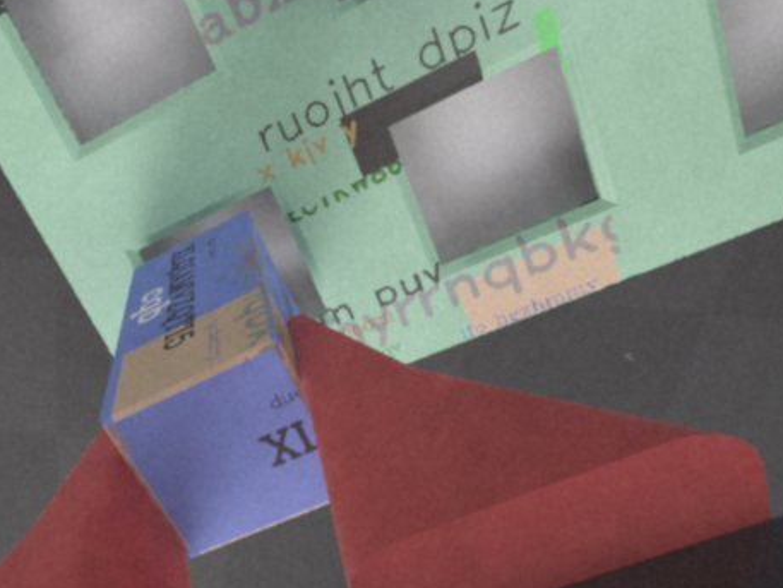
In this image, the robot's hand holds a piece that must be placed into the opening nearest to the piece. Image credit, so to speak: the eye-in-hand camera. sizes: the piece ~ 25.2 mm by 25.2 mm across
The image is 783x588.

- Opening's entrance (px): (232, 284)
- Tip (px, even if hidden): (217, 291)
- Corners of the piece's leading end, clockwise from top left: (139, 269), (244, 214), (295, 313), (193, 362)
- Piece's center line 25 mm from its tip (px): (221, 340)
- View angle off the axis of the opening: 20 degrees
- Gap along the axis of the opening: 1.1 mm
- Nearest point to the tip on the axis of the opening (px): (232, 286)
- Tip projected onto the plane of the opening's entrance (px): (218, 289)
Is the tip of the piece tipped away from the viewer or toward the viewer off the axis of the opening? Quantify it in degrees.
1 degree away
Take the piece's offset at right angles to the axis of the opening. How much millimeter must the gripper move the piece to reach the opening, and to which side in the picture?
2.9 mm to the right
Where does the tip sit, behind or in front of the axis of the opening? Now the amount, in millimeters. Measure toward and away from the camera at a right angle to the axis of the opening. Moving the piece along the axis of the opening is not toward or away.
1.4 mm behind
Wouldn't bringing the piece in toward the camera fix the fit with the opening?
Yes
